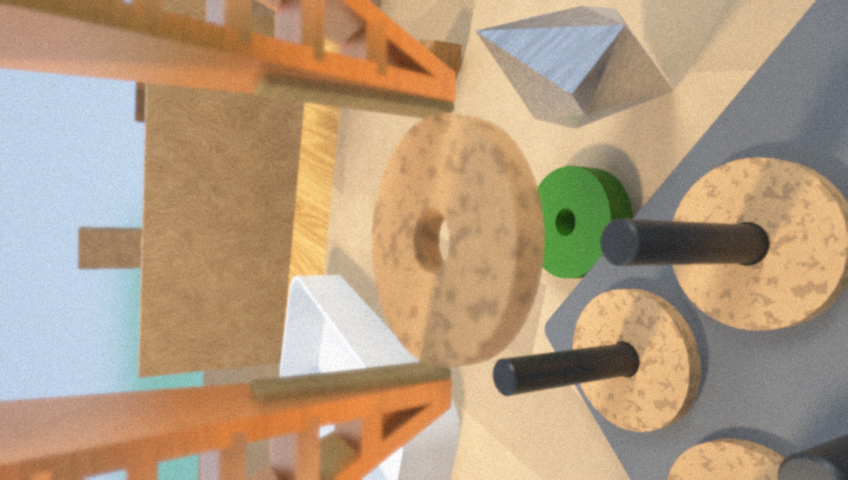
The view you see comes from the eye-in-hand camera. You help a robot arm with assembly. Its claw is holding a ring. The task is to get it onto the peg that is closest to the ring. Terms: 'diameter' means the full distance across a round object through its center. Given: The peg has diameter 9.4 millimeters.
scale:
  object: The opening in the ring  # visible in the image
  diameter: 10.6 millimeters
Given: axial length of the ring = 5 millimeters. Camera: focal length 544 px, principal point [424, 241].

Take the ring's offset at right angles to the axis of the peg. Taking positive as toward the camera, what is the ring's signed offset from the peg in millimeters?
-4 mm
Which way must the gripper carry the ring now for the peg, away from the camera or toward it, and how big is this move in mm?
Toward the camera, 4 mm.
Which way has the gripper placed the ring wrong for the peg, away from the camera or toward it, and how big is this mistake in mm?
Away from the camera, 4 mm.
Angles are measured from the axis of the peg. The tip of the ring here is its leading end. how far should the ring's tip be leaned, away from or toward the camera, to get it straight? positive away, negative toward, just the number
-2.5°
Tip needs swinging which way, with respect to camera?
Toward the camera.
